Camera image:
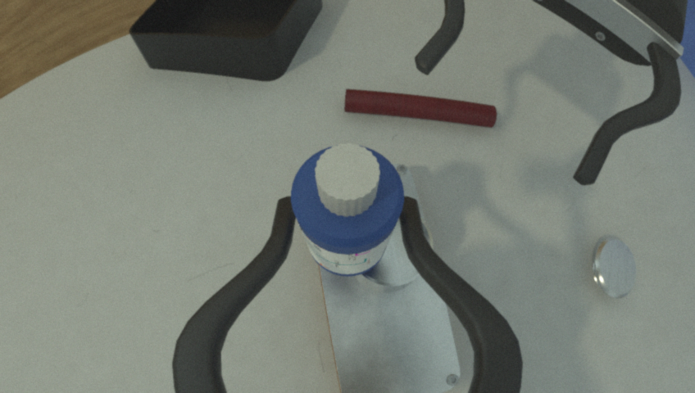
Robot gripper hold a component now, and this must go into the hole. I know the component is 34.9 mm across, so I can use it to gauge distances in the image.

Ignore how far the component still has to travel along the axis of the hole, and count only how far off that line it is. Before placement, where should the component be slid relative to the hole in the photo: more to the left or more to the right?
It should be slid more to the right.
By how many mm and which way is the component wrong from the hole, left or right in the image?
20 mm left
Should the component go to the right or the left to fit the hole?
It should go to the right.
